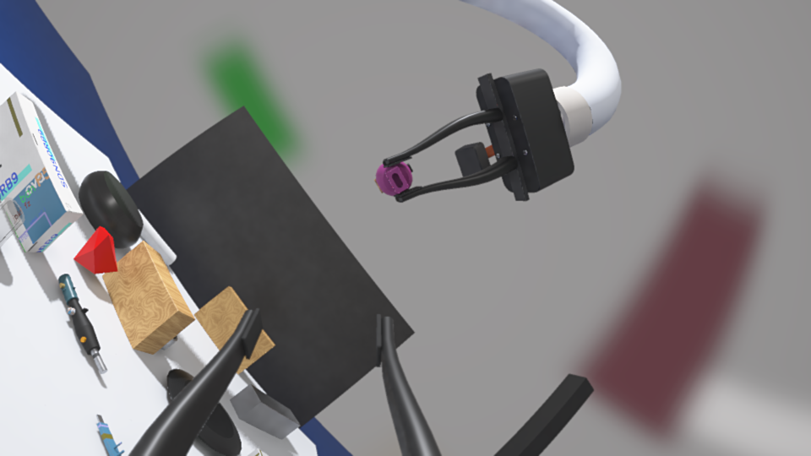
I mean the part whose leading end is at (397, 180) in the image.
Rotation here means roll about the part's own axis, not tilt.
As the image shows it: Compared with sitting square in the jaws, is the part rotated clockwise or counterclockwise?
counterclockwise
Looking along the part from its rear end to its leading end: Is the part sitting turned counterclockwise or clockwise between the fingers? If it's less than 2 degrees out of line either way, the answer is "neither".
clockwise
